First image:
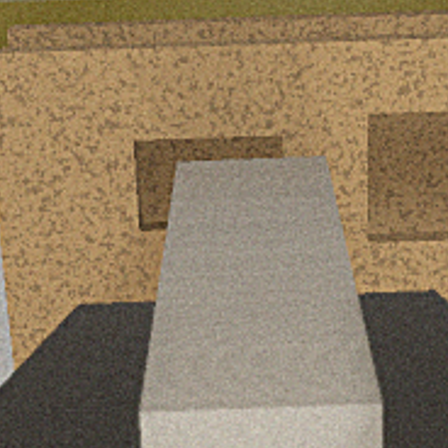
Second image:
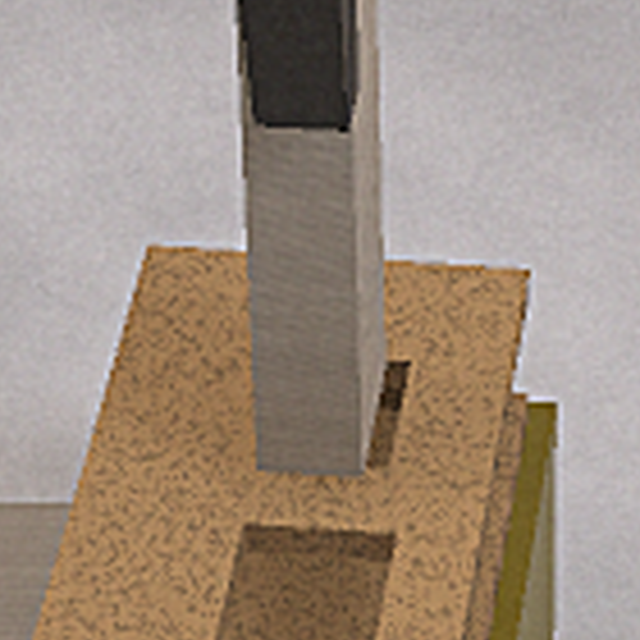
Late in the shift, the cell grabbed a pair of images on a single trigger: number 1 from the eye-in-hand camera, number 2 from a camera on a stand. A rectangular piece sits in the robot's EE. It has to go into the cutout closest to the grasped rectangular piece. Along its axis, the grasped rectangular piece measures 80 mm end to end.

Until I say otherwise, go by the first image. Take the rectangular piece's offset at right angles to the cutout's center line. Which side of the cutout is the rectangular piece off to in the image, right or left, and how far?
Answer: Right, 6.1 mm
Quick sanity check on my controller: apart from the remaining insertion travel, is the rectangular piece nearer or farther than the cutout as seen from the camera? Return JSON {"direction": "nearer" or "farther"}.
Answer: {"direction": "farther"}
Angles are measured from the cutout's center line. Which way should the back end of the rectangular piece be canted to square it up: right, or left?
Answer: It should be canted left.
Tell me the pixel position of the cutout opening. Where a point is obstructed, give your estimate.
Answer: (209,183)
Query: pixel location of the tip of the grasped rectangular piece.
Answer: (253,204)
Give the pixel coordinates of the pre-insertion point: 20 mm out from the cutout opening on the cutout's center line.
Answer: (200,227)
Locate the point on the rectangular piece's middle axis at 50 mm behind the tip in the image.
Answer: (258,342)
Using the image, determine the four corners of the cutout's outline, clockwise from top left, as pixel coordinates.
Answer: (133,140), (282,135), (284,226), (139,231)
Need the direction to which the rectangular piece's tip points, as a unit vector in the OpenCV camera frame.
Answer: [0.00, -0.40, 0.92]
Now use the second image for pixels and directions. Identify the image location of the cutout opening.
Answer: (346,411)
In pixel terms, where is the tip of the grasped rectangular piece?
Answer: (322,418)
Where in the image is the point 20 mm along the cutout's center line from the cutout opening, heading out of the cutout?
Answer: (344,274)
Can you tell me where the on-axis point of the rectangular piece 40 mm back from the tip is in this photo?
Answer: (312,145)
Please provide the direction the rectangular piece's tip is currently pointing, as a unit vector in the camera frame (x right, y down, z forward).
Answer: [-0.06, 0.82, 0.58]
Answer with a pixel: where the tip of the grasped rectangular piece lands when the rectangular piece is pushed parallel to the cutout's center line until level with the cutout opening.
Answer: (322,441)
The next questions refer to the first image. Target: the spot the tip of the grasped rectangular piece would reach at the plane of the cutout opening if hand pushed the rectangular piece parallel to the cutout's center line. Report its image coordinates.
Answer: (253,196)
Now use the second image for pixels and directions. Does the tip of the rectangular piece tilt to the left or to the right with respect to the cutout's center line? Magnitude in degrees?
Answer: 0°
